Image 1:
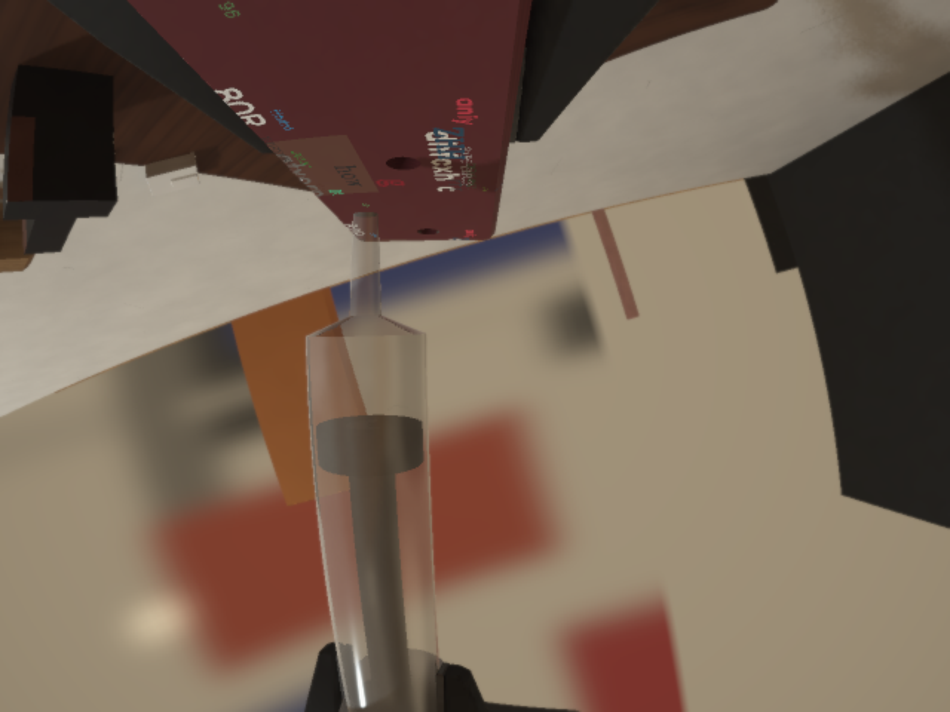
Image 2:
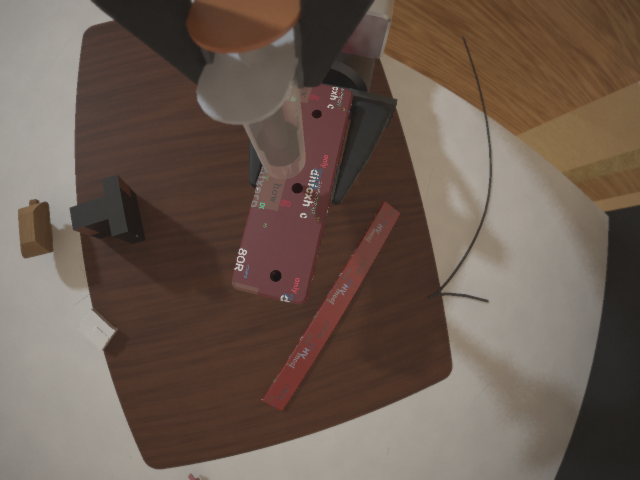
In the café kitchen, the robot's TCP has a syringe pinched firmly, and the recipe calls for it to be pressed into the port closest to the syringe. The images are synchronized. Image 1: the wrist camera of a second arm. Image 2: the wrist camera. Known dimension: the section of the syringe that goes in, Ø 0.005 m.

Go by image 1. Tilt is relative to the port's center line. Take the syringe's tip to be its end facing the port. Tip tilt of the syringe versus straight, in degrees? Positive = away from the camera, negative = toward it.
-4°
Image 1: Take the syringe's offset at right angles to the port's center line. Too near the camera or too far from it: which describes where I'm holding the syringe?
Too near the camera.
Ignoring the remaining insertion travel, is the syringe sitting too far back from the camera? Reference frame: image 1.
No.
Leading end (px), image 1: (365, 214)
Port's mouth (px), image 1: (403, 163)
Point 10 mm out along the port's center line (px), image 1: (401, 219)
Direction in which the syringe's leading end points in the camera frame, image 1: [-0.01, -1.00, -0.07]
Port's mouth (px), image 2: (297, 188)
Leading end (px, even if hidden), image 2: (287, 172)
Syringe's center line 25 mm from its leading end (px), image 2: (282, 153)
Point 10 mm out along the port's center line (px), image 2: (296, 181)
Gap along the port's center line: 10.1 mm
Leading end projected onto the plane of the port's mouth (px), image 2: (289, 179)
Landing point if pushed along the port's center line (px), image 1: (368, 156)
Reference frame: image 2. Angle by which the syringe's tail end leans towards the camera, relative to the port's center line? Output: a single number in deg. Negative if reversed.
4
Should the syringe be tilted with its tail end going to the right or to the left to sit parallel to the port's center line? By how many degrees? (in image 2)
1° right
